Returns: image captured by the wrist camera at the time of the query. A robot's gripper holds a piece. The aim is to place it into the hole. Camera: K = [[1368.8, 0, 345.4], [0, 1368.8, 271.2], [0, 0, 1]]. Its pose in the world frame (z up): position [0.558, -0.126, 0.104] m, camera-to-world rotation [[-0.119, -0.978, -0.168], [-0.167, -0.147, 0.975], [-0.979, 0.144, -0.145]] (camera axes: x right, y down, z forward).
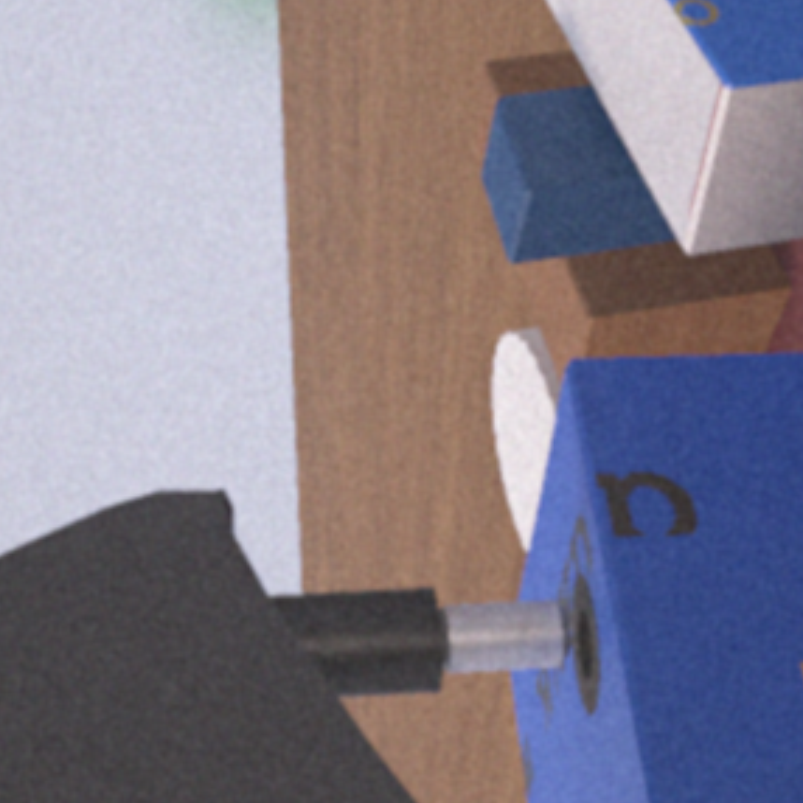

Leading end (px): (565, 632)
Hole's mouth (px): (585, 643)
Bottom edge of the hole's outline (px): (588, 681)
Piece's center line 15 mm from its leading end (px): (388, 641)
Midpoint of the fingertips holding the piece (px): (214, 626)
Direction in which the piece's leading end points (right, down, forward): [1.00, -0.03, 0.06]
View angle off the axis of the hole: 79°
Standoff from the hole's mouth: 2 mm
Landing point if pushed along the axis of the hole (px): (589, 631)

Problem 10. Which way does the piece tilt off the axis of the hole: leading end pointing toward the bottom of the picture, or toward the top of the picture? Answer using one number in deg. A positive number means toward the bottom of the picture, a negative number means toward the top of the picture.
-1

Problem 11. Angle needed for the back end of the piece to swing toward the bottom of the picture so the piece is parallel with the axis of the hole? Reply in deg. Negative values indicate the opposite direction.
-1

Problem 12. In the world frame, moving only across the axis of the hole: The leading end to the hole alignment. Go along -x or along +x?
-x

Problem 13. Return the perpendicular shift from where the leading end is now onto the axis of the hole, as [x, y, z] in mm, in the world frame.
[-1.8, 1.6, 0.0]

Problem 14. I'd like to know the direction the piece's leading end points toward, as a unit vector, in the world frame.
[-0.10, -0.10, -0.99]

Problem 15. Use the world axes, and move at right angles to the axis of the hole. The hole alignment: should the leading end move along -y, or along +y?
+y

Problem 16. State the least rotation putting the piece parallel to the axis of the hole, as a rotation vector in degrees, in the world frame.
[-2, 0, 0]

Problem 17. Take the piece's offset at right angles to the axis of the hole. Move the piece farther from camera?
Yes
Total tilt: 2°
